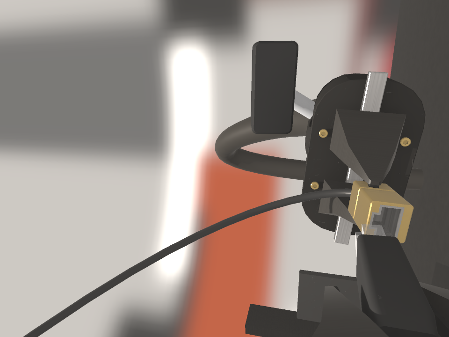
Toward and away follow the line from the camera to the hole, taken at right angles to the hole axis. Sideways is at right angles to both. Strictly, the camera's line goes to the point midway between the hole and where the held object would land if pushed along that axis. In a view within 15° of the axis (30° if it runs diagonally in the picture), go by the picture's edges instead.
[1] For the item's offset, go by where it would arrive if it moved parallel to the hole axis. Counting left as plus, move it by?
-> -8.5 mm

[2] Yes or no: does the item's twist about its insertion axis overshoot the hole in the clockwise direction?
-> No

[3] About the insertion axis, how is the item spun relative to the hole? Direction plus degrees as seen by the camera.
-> CCW 8°

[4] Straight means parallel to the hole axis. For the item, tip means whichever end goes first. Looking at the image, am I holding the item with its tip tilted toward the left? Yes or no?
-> No

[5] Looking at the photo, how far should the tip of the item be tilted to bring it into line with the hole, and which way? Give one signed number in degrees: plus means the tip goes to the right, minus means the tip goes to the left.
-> -7°

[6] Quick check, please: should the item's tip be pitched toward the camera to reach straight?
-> Yes

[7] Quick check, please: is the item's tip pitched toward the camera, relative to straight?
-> No
